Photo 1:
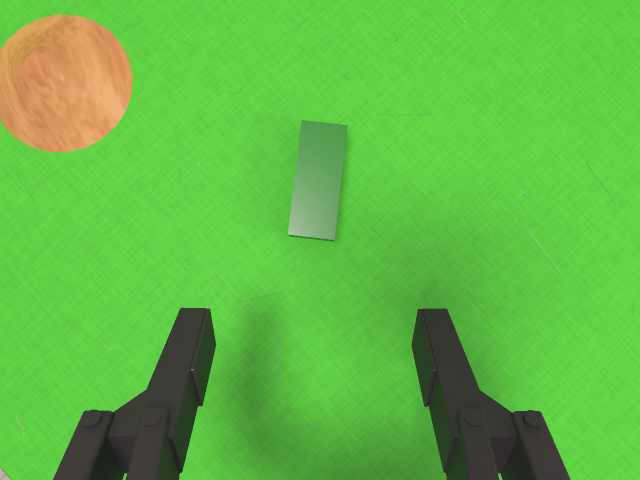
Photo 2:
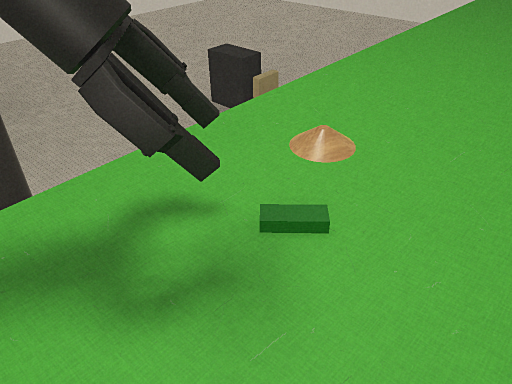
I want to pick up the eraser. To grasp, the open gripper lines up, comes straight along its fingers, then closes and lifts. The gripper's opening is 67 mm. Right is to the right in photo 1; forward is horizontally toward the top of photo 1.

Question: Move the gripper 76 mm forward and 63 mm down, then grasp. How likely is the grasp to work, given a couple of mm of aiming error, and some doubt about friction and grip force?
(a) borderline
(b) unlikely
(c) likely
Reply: a

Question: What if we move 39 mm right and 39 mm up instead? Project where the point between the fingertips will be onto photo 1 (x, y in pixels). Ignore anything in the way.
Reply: [466, 343]

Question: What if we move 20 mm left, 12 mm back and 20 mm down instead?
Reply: [259, 352]
